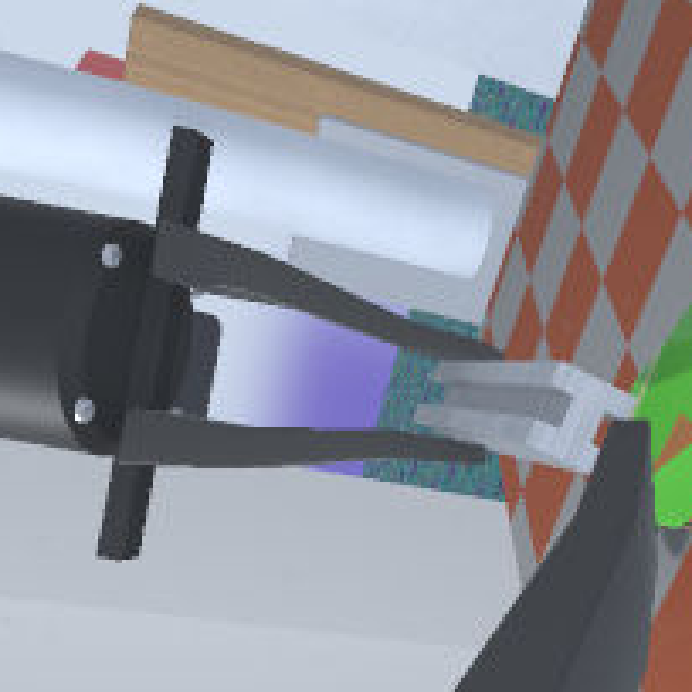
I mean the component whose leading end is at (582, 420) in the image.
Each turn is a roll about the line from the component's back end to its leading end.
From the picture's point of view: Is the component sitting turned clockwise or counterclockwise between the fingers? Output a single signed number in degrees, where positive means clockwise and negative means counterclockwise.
14
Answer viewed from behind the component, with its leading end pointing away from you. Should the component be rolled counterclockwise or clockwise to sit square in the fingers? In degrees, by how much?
clockwise, 14°
